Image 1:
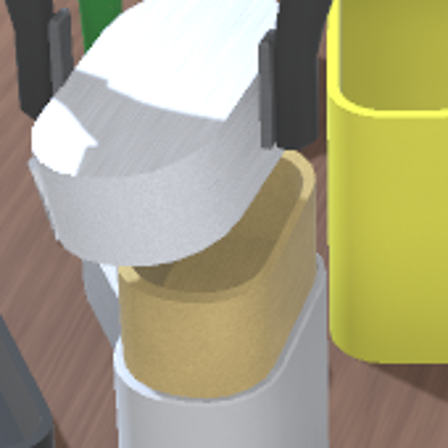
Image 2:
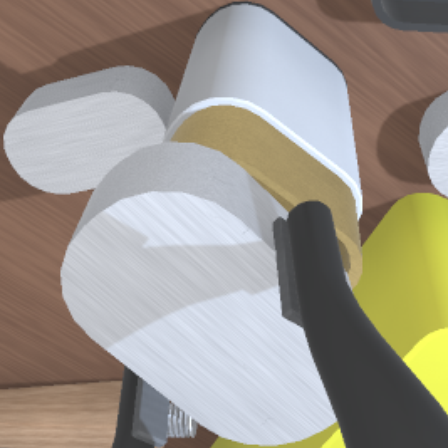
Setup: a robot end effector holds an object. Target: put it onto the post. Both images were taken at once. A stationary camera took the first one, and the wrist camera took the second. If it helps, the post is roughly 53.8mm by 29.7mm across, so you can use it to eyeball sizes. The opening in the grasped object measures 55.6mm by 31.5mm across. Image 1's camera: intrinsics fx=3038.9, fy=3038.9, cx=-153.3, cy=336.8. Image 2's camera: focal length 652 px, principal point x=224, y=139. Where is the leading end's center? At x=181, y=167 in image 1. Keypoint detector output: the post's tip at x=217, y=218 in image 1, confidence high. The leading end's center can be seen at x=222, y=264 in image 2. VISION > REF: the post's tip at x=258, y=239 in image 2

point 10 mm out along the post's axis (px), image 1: x=215, y=175
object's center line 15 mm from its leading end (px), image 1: x=164, y=100
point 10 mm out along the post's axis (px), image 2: x=256, y=269
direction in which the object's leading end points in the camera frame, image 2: [0.03, -0.40, 0.92]
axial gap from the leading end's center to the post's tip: 19 mm
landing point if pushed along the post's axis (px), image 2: x=230, y=207
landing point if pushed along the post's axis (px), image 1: x=185, y=248
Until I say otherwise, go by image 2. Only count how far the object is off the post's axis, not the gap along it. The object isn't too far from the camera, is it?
No, it isn't.
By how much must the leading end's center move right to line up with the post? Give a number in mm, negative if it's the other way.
7
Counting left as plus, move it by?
-7 mm
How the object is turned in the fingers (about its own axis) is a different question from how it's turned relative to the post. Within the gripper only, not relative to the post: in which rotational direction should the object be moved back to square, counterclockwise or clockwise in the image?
Counterclockwise
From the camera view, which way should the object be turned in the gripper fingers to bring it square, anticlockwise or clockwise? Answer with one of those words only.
anticlockwise
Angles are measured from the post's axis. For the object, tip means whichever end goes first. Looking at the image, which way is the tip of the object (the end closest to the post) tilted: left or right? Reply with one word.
left
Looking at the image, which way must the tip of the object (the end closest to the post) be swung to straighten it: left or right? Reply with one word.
right
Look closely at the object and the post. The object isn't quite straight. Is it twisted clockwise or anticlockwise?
clockwise
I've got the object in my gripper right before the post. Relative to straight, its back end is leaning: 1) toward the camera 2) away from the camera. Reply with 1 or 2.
1
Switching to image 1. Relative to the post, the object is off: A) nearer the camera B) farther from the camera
A
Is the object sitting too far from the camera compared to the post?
No
